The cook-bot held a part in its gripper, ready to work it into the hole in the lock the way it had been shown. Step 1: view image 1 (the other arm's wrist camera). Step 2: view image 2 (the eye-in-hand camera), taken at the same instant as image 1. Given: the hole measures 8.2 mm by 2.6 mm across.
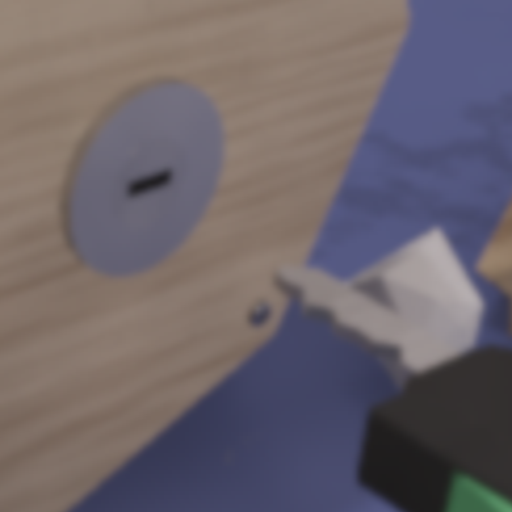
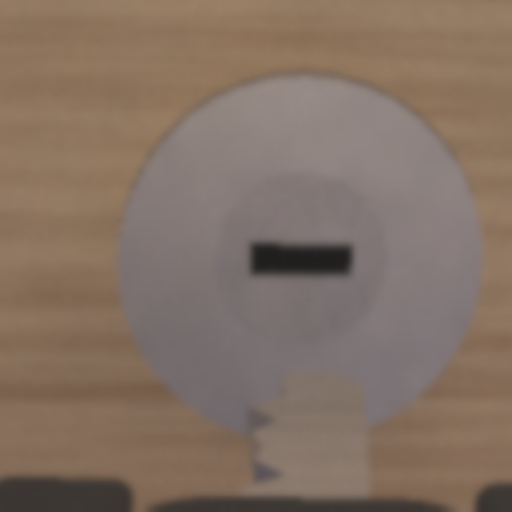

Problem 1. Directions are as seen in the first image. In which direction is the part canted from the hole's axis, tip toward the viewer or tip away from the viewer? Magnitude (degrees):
2 degrees away

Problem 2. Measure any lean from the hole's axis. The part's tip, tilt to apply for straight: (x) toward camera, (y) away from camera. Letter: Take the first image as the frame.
x

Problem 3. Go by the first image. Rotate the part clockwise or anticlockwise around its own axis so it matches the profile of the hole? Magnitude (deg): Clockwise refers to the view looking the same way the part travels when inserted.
0 degrees

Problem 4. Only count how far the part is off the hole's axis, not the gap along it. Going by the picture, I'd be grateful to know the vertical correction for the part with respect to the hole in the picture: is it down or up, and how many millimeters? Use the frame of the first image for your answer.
Up, 2 mm

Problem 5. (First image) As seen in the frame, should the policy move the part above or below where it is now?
Above

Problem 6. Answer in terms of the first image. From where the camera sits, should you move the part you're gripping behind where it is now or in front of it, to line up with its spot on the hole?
In front
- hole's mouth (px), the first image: x=149, y=183
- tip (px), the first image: x=280, y=274
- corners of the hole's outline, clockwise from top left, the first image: x=128, y=182, x=171, y=167, x=170, y=184, x=127, y=198
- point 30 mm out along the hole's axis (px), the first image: x=297, y=270
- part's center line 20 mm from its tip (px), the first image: x=387, y=339
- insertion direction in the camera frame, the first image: [-0.61, -0.52, 0.59]
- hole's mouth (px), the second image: x=301, y=259
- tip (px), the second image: x=307, y=387
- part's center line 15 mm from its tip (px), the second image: x=306, y=452
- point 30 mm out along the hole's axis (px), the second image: x=311, y=370
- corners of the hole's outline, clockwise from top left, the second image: x=250, y=242, x=352, y=243, x=351, y=275, x=249, y=274
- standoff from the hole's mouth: 27 mm
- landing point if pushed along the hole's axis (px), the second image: x=299, y=284
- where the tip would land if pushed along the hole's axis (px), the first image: x=147, y=196
